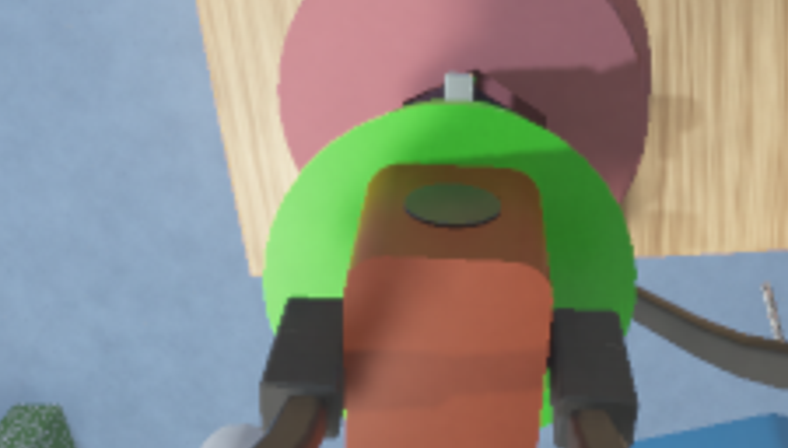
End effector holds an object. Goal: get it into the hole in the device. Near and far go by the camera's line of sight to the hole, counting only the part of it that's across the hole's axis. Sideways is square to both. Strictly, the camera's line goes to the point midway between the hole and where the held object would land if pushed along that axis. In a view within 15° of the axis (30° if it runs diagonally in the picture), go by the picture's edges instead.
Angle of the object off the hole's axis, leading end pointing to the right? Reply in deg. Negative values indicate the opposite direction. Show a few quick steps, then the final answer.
Leading end at (456, 151)
50 mm back along its center line: (450, 273)
If it were straight, that would be at (395, 264)
The difference has a component of 52.6 px to the right
At about 6.62 px/mm, that's 52.6 / 6.62 = 7.9 mm
Its tail end leans asin(7.9 / 50) = 9° that way, so its leading end points to the left
Answer: -9
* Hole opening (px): (472, 147)
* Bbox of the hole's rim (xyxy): [401, 72, 545, 219]
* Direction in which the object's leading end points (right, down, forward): [0.02, -0.44, 0.90]
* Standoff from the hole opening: 2.6 mm
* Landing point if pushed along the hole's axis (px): (459, 146)
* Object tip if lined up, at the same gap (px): (469, 152)
